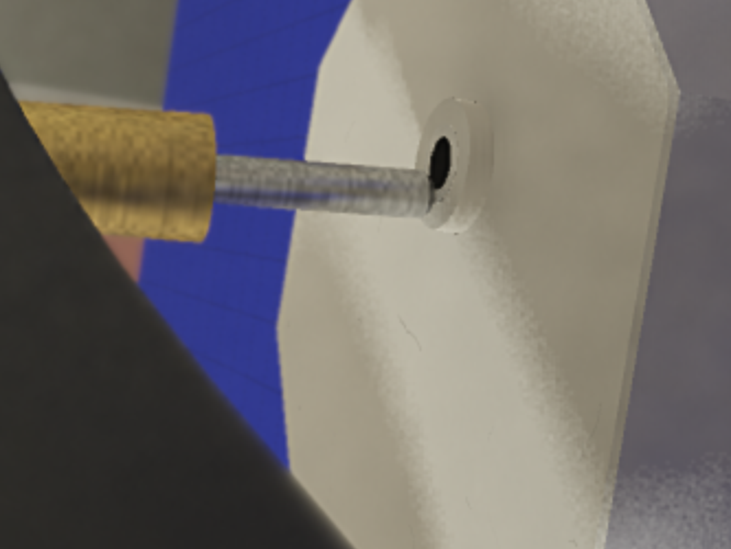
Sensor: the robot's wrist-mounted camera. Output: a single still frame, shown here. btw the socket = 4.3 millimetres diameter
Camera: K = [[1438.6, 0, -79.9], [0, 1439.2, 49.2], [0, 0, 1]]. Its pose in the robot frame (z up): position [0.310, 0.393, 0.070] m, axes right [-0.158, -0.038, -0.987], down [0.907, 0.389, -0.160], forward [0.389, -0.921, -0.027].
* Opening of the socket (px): (440, 163)
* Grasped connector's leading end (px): (428, 194)
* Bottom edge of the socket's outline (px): (436, 190)
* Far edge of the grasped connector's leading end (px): (422, 193)
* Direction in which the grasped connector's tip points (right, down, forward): [1.00, 0.07, -0.03]

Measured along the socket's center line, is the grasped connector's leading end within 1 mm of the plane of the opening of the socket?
Yes
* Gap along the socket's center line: 0.3 mm
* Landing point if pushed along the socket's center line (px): (432, 195)
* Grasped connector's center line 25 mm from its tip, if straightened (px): (122, 145)

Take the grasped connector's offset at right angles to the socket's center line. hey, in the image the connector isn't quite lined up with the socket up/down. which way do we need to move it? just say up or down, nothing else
up

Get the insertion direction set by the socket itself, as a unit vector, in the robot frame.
[0.00, 0.00, -1.00]

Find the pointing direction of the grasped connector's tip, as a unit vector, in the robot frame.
[-0.10, 0.02, -0.99]

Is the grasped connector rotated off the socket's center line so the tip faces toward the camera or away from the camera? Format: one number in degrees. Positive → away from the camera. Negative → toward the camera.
-3

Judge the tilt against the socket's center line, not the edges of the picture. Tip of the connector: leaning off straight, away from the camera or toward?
Toward

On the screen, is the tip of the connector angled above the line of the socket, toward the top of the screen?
Yes

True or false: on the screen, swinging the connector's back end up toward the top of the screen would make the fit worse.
False

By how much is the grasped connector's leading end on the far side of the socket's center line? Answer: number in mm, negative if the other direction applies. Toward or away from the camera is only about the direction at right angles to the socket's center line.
0.8

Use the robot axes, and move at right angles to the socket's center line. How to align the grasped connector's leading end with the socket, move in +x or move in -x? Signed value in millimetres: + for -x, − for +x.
2.7

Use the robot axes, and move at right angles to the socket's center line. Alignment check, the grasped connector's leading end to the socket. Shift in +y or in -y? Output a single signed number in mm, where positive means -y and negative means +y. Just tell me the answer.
0.4
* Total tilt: 6 degrees
